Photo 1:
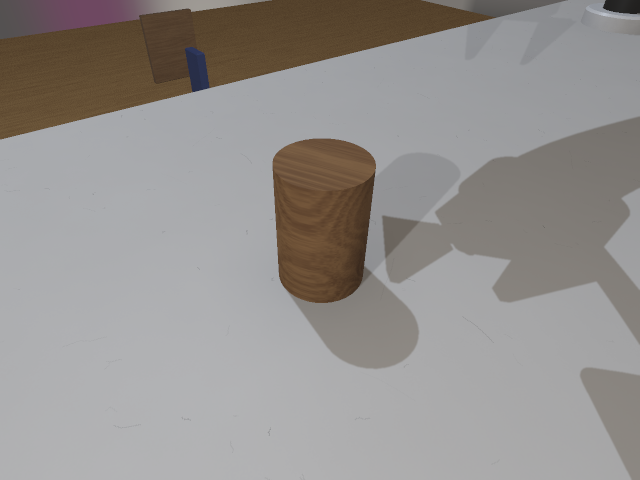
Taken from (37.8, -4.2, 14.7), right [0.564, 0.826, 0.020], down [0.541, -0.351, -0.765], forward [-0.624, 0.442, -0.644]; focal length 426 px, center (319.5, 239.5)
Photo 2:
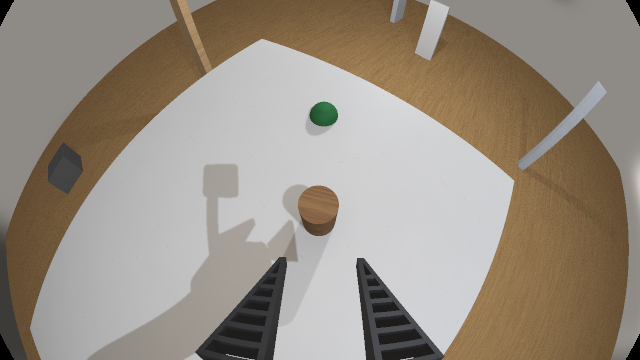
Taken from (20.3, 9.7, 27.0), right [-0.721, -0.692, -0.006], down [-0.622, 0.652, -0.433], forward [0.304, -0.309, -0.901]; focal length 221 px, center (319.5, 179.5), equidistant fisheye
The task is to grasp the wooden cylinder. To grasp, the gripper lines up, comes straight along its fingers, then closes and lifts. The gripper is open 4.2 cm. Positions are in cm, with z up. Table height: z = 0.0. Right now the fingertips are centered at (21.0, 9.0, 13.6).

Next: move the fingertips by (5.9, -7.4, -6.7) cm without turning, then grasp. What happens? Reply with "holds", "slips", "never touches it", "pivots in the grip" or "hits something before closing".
never touches it

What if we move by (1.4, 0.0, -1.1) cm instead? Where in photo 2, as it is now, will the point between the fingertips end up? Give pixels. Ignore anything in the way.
(306, 249)

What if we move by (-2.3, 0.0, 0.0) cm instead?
(350, 288)
